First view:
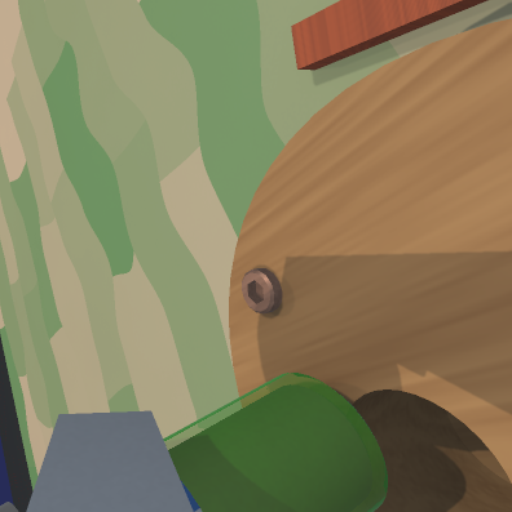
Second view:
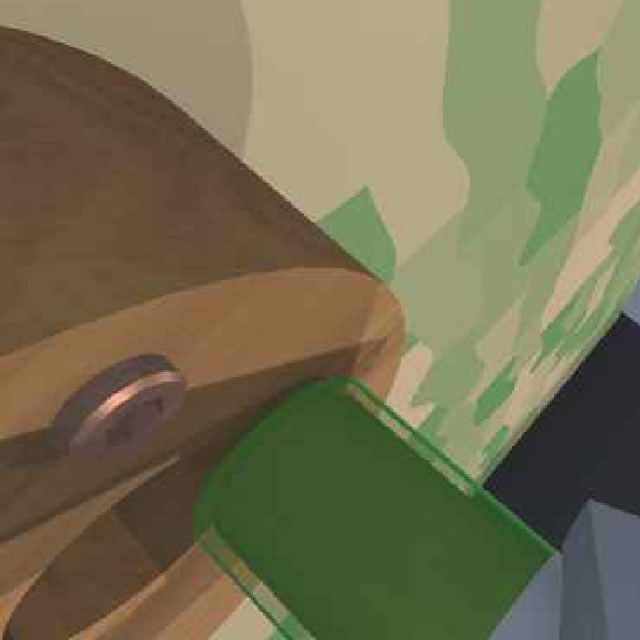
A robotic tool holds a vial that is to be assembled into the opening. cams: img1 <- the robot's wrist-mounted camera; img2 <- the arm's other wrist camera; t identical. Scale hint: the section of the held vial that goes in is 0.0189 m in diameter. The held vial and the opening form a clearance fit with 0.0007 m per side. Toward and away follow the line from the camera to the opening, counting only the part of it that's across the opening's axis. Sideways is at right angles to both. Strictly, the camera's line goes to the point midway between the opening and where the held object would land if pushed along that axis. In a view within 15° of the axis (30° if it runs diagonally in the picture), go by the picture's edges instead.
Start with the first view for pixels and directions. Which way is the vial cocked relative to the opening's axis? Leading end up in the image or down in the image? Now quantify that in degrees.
up, 6°
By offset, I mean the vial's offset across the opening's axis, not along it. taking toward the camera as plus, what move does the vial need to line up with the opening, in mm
+8.9 mm
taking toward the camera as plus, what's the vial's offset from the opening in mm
-8.9 mm
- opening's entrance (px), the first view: (419, 478)
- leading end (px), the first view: (323, 437)
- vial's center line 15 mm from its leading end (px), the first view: (245, 489)
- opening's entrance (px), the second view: (146, 539)
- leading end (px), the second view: (280, 452)
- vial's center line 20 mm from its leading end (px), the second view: (433, 599)
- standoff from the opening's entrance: 1.2 mm
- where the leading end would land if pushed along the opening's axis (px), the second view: (272, 444)
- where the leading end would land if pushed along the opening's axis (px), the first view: (329, 434)
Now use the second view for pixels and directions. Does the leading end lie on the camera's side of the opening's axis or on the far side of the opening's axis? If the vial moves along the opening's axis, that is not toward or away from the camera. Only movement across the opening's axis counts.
far side
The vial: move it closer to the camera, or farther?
Closer
